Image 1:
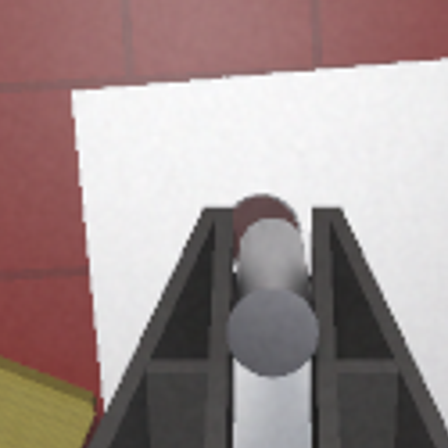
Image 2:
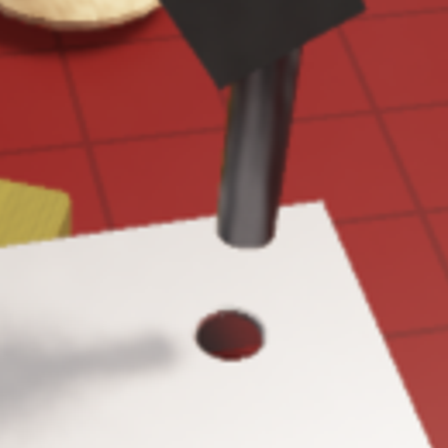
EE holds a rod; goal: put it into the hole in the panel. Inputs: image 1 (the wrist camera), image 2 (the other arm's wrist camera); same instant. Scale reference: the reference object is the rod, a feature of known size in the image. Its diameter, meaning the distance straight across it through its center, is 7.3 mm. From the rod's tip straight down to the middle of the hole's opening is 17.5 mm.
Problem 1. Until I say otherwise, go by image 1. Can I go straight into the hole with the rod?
No. Tilt the rod's tail end 4 deg right, pivoting on its tip. Then push it straight in.
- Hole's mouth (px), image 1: (261, 234)
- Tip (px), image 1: (272, 250)
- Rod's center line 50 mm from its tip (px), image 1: (272, 320)
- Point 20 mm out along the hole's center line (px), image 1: (273, 257)
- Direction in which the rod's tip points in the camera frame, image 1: [0.00, -0.15, 0.99]
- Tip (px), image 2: (245, 230)
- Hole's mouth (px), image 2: (229, 333)
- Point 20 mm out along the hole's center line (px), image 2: (244, 214)
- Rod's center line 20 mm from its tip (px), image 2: (264, 80)
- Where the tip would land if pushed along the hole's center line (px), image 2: (232, 333)
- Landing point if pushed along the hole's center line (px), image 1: (261, 230)
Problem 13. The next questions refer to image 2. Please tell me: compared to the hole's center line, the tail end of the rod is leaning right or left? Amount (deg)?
0 deg
